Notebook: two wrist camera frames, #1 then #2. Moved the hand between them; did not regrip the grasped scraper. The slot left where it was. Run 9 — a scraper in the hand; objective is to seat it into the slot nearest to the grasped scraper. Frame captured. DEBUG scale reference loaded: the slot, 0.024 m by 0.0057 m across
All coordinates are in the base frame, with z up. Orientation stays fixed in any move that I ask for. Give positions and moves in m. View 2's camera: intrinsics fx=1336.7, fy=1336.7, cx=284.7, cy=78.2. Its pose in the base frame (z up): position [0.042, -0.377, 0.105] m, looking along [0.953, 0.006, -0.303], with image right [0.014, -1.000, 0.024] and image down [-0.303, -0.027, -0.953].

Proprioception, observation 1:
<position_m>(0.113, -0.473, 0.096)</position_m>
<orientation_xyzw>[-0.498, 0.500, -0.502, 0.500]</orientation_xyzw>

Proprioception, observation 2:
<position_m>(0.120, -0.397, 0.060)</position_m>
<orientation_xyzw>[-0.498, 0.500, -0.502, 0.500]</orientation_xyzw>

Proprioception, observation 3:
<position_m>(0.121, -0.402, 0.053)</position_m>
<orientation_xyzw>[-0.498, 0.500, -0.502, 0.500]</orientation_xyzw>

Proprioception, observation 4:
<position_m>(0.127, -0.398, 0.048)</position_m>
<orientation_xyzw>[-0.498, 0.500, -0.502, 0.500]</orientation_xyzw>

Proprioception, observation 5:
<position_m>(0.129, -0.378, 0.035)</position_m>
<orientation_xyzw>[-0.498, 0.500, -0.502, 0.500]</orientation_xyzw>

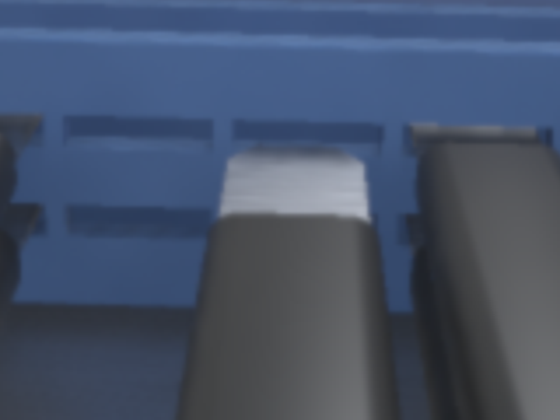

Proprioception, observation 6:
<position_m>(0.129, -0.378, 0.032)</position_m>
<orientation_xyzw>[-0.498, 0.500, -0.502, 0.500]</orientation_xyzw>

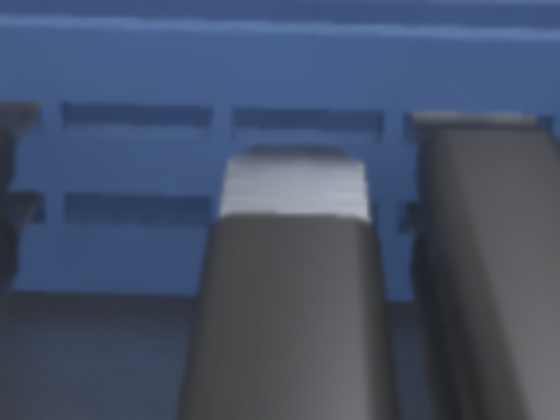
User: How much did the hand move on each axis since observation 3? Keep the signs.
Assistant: (0.008, 0.024, -0.021)

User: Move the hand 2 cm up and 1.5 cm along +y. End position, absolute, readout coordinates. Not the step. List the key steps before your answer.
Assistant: Now at (0.129, -0.378, 0.032)
Move by (0.000, 0.015, 0.020)
x: 0.129 + 0.000 = 0.129
y: -0.378 + 0.015 = -0.363
z: 0.032 + 0.020 = 0.052
=> (0.129, -0.363, 0.052)
